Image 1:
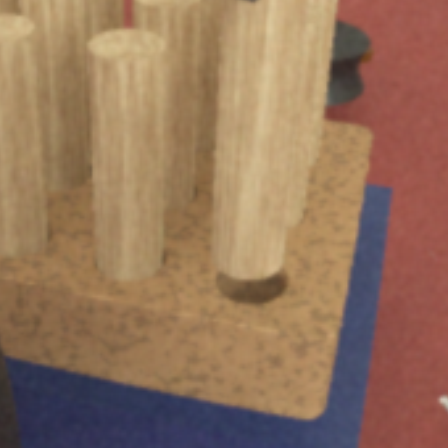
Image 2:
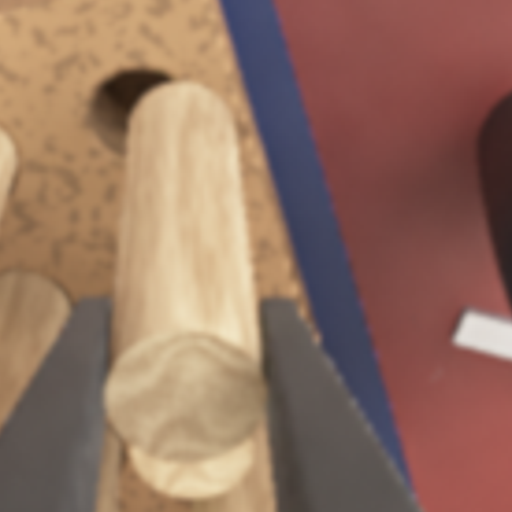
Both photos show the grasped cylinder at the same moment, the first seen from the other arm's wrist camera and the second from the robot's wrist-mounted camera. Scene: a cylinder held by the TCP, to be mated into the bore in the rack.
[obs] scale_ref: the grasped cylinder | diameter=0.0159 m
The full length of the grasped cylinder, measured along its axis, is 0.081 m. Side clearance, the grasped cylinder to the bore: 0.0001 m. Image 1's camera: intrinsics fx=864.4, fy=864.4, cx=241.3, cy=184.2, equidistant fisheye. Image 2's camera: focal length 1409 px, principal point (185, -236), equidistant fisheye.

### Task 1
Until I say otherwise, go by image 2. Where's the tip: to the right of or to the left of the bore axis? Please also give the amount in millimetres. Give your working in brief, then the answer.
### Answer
Tip at (181, 131), bore at (139, 117)
Gap along the axis ≈ 12.0 mm
Pushed straight in, it lands at (181, 106)
Its miss has a component of 41.4 px to the right
Scale that way ≈ 6.25 px/mm
Offset = 41.4 / 6.25 = 6.6 mm
So: Right, 6.6 mm

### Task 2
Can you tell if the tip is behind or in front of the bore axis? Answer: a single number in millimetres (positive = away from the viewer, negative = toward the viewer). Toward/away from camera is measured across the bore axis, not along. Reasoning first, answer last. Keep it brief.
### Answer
Image 2: tip at (181, 131), bore at (139, 117)
Image 1: tip at (247, 256), bore at (250, 278)
Let g be the gap along the axis, d the offset away from image 2's camera, and s the offset to the right in image 2
s ≈ 6.6 mm
In image 2 it looks 1.6 mm out along the axis: 0.33 g + 0.94 d - 0.04 s = 1.6
In image 1 it looks 4.8 mm out along the axis: 0.77 g + 0.3 d - 0.57 s = 4.8
Solving: g = 12.0 mm, d = -2.2 mm
So: -2.2

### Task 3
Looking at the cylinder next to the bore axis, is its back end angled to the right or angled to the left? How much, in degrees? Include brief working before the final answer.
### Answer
Tip at (181, 131)
50 mm back along its center line: (184, 270)
If it were straight, that would be at (180, 270)
The difference has a component of 3.4 px to the right
At about 8.48 px/mm, that's 3.4 / 8.48 = 0.4 mm
Its back end leans asin(0.4 / 50) = 0° that way
So: 0°
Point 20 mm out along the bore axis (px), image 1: (256, 209)
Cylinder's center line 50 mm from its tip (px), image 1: (262, 47)
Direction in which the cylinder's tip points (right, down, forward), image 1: [-0.05, 0.83, 0.56]
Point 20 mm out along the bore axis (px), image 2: (135, 160)
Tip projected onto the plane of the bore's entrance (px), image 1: (243, 297)

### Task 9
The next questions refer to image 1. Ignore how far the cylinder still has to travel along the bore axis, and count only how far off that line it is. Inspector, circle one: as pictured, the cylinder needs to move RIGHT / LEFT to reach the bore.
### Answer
Right

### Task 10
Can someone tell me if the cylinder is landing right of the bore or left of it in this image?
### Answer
It's landing left of it.
